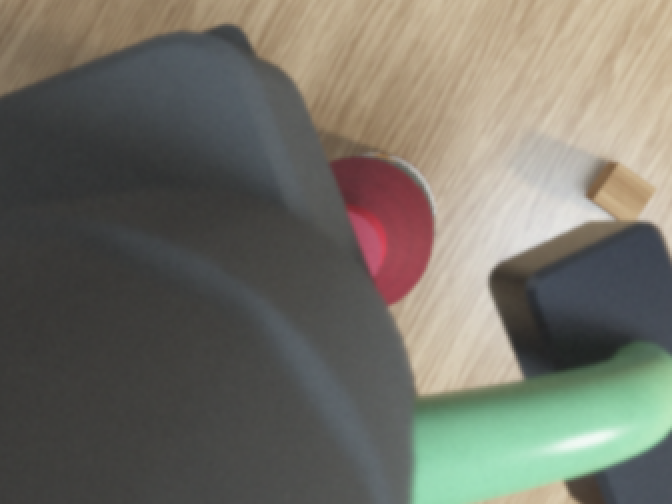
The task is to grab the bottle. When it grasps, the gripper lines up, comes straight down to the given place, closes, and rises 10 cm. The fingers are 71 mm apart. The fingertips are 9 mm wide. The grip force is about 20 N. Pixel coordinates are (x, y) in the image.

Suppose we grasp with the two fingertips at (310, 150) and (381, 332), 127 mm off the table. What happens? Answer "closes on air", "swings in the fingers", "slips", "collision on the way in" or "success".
success
